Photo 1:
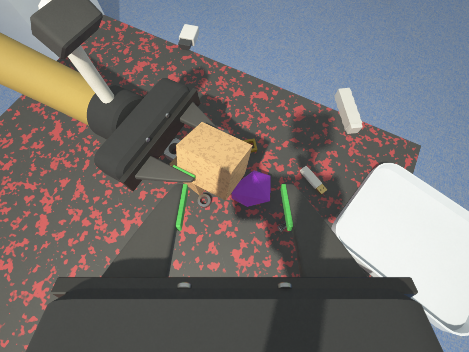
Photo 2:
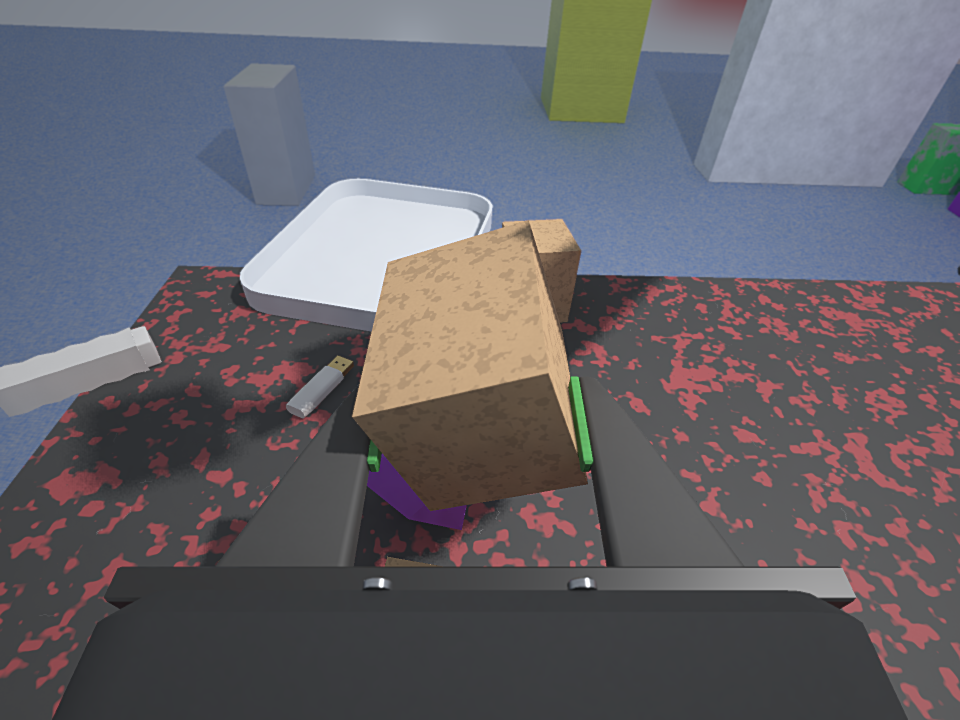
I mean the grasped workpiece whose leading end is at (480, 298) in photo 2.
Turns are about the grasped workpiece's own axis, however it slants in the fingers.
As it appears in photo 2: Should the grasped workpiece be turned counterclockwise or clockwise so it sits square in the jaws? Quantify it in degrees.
Clockwise, 19°
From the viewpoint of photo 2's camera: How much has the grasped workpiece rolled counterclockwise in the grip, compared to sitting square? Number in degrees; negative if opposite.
19
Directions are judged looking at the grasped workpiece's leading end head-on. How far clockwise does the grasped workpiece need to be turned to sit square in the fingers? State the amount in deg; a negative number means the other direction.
-19
